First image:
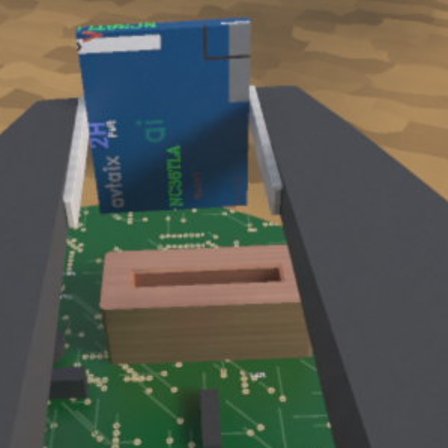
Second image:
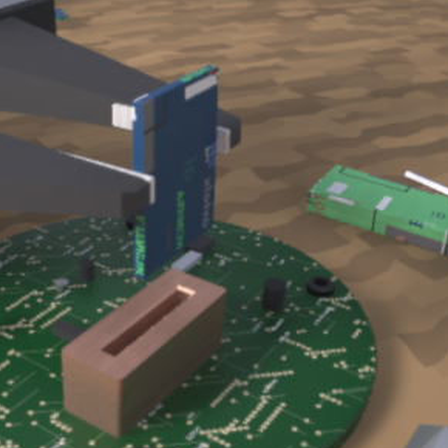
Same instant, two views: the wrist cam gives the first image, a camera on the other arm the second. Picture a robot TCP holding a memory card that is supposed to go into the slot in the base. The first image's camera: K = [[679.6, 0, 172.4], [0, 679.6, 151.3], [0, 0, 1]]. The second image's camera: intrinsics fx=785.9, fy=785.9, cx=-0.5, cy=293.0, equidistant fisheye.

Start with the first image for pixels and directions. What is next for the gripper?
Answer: Shift the memory card 5 mm to the right and 2 mm toward the viewer. Then guide it straight in.
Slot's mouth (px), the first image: (206, 275)
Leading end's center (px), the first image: (173, 206)
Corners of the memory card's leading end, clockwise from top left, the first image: (100, 206), (245, 198), (247, 206), (100, 215)
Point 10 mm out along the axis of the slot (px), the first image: (205, 230)
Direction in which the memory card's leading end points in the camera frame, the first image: [0.05, 0.83, 0.56]
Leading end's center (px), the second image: (175, 250)
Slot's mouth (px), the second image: (148, 318)
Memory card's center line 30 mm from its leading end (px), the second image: (178, 93)
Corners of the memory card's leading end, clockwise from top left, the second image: (133, 277), (203, 223), (213, 226), (143, 280)
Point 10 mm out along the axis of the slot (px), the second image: (149, 273)
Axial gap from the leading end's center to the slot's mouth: 13 mm
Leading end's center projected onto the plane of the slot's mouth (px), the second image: (173, 311)
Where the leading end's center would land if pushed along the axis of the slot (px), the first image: (177, 266)
